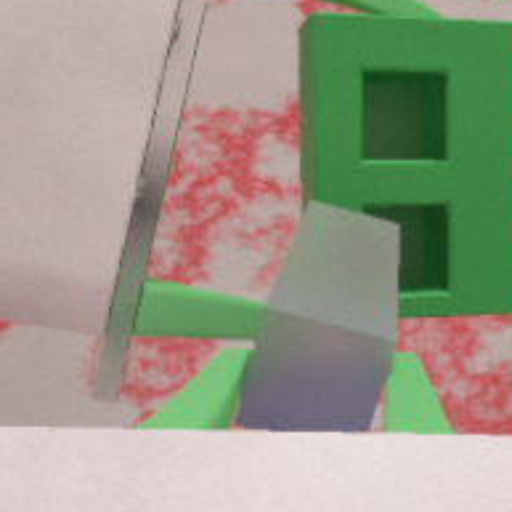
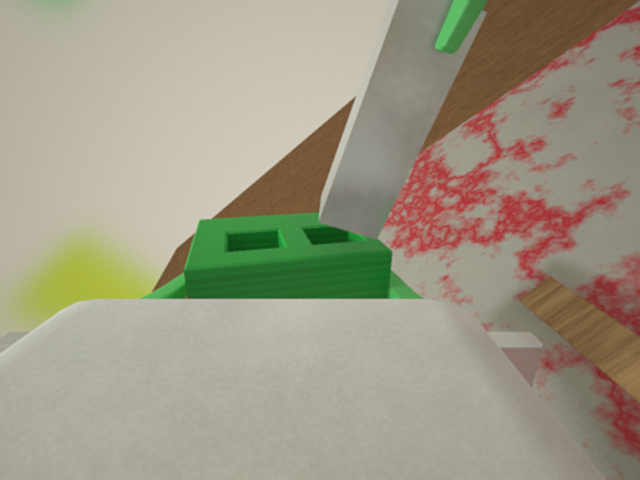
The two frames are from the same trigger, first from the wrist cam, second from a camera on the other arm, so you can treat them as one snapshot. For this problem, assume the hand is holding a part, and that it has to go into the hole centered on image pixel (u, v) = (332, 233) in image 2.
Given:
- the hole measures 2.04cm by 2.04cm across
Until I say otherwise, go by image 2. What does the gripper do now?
Swing the part's back end 18° to the left and 10° further from the camera, pivoting on its leading end. Twist it 15° anticlockwise, as seen from its back end. Shift the part 0.005 m to the left and 0.017 m further from the camera. Then slide it straight in.

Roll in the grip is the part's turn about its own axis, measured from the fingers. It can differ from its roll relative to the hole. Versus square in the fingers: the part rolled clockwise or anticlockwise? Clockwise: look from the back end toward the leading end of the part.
Clockwise
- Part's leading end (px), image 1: (343, 254)
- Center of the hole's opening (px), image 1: (407, 249)
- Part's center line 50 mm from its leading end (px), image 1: (322, 348)
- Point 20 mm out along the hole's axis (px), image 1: (431, 254)
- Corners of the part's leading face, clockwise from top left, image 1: (309, 199), (399, 224), (375, 307), (287, 284)
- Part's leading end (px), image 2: (347, 216)
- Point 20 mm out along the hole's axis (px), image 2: (333, 183)
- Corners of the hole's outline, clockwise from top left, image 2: (302, 226), (348, 223), (365, 239), (313, 244)
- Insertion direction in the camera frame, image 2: [-0.01, 0.93, 0.35]
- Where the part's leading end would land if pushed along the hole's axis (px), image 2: (345, 249)
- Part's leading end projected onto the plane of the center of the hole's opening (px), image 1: (333, 251)
